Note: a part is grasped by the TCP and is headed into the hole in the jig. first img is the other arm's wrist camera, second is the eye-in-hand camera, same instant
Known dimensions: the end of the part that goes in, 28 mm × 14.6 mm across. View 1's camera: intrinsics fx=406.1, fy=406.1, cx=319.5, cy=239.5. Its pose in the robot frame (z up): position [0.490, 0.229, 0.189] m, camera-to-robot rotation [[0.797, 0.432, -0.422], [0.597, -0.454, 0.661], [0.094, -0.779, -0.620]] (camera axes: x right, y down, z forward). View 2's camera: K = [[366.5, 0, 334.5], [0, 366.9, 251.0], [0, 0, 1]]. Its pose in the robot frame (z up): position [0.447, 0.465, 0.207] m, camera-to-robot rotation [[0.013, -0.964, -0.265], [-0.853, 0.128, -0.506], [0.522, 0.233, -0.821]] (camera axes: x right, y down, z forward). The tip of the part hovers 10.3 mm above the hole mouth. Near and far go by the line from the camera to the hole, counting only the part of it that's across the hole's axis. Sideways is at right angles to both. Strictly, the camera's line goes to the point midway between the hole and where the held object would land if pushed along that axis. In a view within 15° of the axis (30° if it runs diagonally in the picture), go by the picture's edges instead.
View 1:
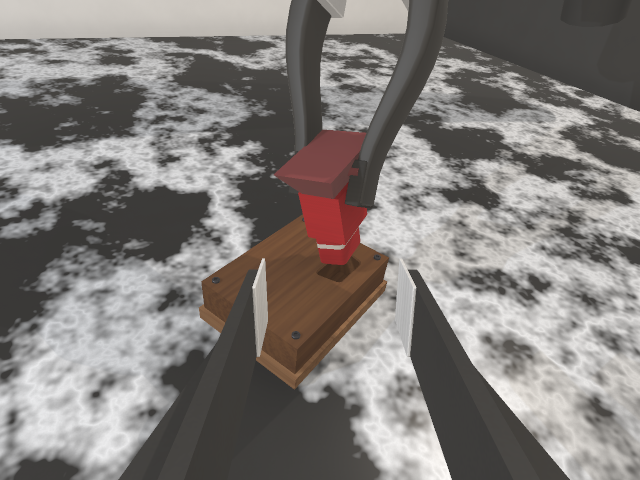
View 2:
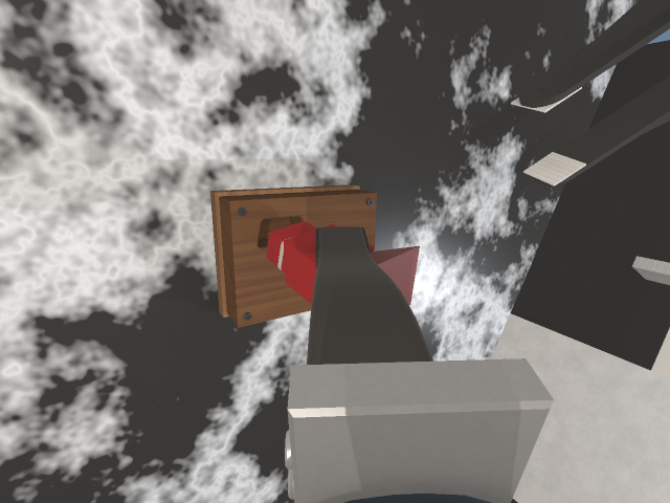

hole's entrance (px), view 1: (340, 266)
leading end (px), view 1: (342, 250)
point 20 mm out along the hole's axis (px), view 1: (345, 239)
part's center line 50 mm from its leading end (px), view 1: (330, 175)
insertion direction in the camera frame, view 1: [-0.09, 0.78, 0.62]
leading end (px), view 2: (288, 238)
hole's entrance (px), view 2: (283, 231)
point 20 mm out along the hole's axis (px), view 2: (299, 239)
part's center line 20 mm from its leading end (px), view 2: (311, 254)
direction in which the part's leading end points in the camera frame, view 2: [-0.63, -0.40, 0.67]
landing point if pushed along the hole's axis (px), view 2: (280, 234)
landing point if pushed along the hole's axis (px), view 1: (340, 264)
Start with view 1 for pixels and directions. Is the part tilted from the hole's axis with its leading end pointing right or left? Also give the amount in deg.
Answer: right, 14°
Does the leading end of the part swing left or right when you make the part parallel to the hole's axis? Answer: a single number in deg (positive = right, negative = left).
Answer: -14
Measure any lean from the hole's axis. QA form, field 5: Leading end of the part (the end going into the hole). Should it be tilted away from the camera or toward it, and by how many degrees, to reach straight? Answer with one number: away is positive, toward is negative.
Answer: -2°
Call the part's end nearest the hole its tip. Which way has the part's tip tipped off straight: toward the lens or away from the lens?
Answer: Away from the lens, by 2°.
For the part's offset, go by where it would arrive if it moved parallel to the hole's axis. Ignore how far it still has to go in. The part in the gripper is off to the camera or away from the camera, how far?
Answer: Away from the camera, 1.9 mm.
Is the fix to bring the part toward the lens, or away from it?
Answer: Toward the lens, 1.9 mm.
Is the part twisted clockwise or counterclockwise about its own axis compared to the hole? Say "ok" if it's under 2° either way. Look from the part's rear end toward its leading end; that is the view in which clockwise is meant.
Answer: counterclockwise
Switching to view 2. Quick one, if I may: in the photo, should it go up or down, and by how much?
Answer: Up, 1.9 mm
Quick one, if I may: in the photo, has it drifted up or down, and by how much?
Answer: Down, 1.9 mm
